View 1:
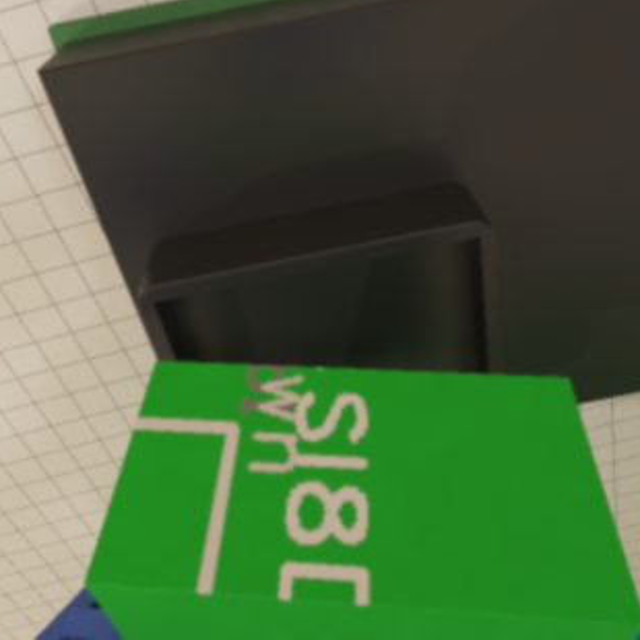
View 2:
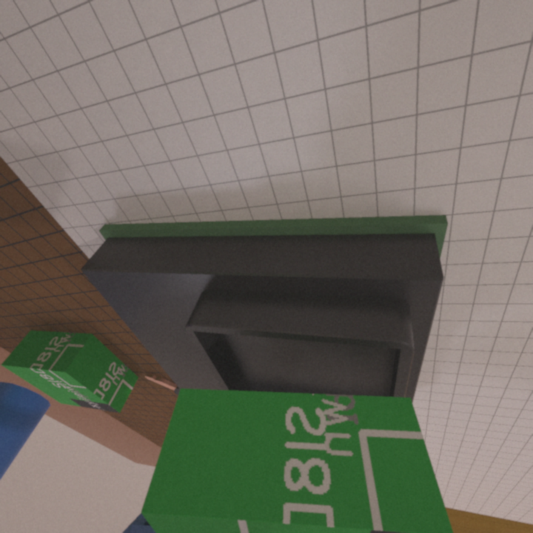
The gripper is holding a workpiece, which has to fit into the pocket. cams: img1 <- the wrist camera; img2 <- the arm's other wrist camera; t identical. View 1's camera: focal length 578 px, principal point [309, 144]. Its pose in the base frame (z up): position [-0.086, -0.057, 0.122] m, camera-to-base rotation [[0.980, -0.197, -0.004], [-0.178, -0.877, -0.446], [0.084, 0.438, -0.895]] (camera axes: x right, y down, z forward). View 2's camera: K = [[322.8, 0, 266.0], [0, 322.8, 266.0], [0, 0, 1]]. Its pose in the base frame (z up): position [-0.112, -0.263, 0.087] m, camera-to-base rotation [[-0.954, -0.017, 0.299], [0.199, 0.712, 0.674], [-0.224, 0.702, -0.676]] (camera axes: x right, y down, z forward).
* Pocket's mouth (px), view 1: [342, 385]
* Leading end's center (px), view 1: [355, 468]
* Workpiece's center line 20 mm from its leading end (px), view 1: [354, 609]
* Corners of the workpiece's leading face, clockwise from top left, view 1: [155, 360], [568, 377], [503, 547], [211, 529]
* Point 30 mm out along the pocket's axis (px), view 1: [367, 538]
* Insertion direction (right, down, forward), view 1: [-0.08, -0.44, 0.90]
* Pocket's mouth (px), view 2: [300, 387]
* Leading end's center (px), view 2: [291, 447]
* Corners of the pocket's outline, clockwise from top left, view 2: [192, 331], [400, 349], [388, 434], [241, 410]
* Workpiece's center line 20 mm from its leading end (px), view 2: [291, 526]
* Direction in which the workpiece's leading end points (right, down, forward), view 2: [0.07, -0.59, 0.81]
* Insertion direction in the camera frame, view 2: [0.22, -0.70, 0.68]
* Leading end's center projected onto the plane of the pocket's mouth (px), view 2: [301, 389]
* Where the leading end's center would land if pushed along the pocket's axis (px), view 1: [340, 380]
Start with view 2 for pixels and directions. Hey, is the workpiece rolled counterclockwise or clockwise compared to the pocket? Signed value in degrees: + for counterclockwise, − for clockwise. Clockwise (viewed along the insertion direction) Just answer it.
-8
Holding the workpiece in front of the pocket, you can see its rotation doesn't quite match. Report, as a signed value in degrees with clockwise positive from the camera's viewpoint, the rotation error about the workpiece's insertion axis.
+8 degrees
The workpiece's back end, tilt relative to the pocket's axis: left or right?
Right
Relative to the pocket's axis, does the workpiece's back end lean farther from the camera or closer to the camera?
Closer
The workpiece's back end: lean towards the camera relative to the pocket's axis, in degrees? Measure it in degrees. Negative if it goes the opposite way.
10
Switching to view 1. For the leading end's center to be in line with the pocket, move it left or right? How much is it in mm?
0 mm
